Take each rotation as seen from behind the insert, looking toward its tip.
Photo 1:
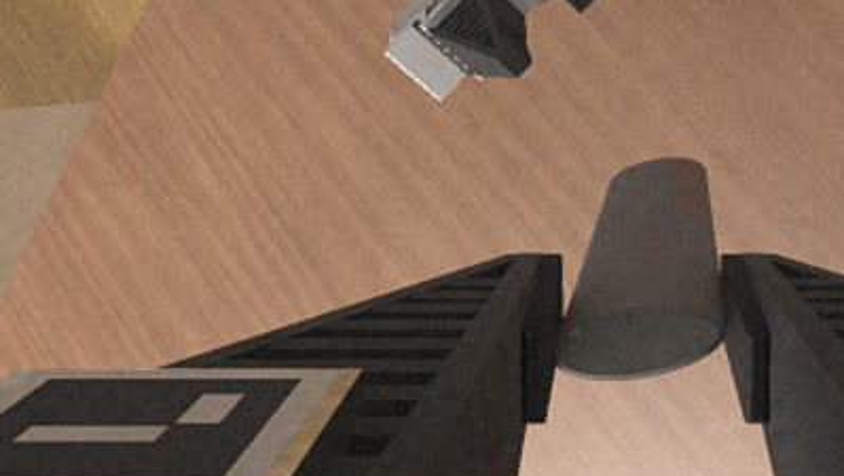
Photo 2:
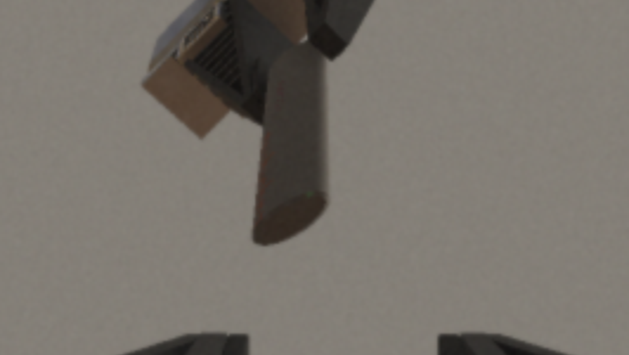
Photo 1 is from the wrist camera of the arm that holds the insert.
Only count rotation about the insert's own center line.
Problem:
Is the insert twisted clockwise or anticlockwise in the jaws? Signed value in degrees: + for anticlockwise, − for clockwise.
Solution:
11.4
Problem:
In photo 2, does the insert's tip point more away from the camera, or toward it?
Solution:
Toward
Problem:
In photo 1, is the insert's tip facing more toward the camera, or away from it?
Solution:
Away
